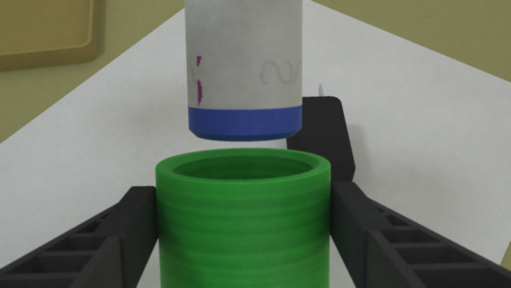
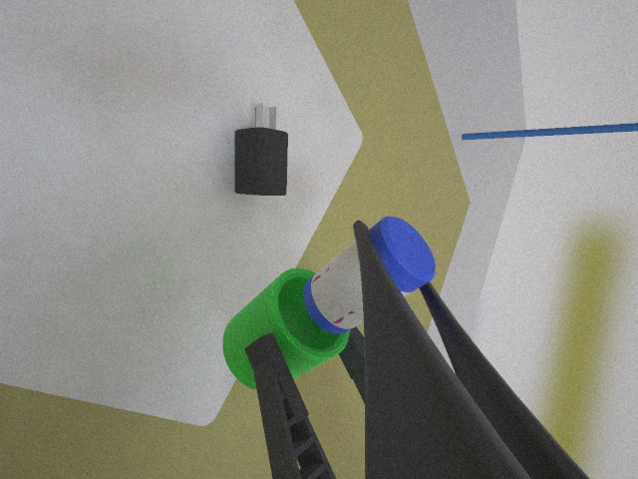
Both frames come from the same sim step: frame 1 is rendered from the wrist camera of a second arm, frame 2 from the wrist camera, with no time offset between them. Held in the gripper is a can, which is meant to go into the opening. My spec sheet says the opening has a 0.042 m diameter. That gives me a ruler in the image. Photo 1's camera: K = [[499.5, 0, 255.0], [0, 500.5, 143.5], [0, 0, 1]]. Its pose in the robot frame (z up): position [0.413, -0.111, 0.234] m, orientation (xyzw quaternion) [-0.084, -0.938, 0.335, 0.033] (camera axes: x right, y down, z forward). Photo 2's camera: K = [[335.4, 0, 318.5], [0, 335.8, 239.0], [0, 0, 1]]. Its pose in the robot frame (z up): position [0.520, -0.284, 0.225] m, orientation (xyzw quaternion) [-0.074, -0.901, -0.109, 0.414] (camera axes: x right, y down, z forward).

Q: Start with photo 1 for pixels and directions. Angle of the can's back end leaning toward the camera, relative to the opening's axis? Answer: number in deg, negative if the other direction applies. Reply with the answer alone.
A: 0
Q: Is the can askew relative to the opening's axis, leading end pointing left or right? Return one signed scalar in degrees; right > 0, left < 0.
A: 0
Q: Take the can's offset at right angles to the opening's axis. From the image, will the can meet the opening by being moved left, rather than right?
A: Yes
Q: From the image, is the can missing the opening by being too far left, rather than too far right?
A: No
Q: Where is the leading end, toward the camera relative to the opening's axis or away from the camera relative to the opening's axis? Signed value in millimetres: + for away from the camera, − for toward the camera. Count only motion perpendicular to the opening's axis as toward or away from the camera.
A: -2.0
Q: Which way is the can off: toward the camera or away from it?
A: Toward the camera, 2.0 mm.
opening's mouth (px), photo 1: x=243, y=162
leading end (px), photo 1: x=245, y=134
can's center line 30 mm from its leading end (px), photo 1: x=244, y=29
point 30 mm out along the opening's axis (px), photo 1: x=241, y=60
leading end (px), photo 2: x=326, y=305
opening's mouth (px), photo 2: x=313, y=309
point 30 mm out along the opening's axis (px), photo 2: x=350, y=282
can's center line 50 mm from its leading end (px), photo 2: x=397, y=254
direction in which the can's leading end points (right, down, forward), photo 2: [-0.61, 0.55, 0.57]
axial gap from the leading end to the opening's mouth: 8.8 mm
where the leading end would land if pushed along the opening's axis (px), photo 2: x=316, y=312
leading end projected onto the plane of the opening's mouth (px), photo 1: x=245, y=163
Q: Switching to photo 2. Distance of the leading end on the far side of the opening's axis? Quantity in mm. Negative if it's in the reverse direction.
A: 0.4
